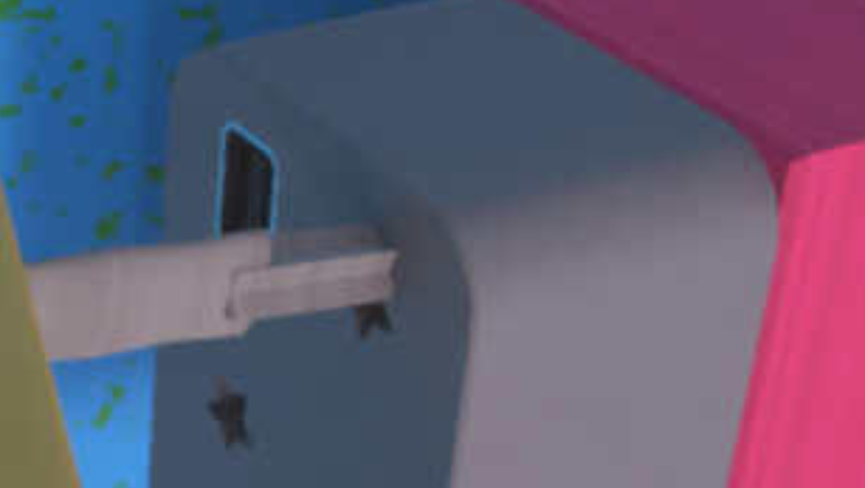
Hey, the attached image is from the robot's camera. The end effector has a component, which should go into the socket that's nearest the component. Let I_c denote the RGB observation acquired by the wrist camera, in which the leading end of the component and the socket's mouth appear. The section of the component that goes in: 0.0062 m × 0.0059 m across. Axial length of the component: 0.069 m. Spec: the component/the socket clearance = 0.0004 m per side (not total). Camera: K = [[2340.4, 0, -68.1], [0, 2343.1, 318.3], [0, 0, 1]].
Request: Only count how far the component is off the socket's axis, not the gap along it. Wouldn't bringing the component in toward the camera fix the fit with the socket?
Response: No

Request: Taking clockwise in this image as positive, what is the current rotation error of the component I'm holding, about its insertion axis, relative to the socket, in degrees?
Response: +8°

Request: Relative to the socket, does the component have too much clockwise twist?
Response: Yes.

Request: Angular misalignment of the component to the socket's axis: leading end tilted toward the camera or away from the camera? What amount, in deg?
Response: 5° away

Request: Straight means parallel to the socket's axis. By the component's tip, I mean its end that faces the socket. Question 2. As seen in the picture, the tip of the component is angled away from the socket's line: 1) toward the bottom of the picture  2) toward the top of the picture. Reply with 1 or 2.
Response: 1

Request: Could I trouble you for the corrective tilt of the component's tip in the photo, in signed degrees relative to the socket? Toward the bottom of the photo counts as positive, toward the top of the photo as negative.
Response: -5°

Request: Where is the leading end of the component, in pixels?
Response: x=376, y=264

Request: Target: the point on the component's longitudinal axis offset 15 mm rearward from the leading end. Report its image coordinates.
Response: x=210, y=287

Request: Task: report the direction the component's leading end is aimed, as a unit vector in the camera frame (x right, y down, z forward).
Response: [0.89, -0.12, 0.44]

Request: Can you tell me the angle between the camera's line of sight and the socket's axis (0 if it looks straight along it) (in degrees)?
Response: 58

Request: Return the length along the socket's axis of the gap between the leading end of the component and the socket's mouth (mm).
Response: 0

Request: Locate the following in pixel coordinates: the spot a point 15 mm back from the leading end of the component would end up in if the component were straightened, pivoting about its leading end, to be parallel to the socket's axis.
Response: x=207, y=309

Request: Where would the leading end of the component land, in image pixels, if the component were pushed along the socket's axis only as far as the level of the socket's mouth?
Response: x=381, y=263

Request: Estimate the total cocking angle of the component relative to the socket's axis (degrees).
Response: 7
